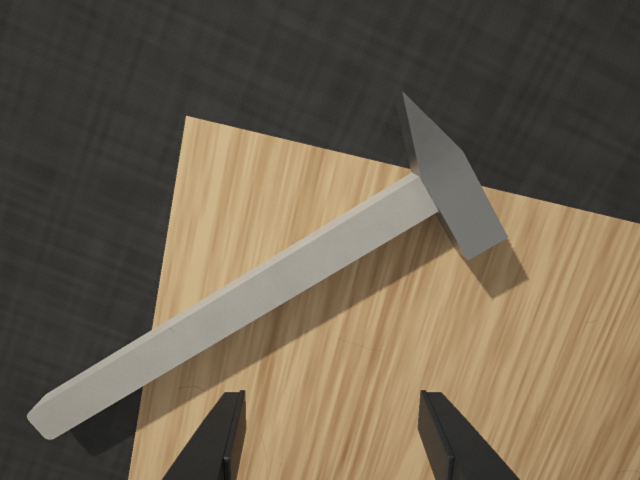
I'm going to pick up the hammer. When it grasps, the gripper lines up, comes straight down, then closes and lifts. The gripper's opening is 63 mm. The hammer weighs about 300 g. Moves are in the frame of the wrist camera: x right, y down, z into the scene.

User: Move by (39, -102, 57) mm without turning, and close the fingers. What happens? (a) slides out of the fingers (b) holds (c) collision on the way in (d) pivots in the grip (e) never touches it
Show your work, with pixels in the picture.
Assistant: Open fingertips: (345, 156) and (474, 157)
Their height above the table: 8 mm
Way in: clear.
The fingers overlap it by 14 mm from their tips.
Width at the pads: 29 mm
Once gripped, the pads press on it about 10° from head-on.
Weight: about 300 g
Center of mass: (411, 206), 26 mm horizontally from the middle of where it's gripped
The pads can hold that.
Answer: b
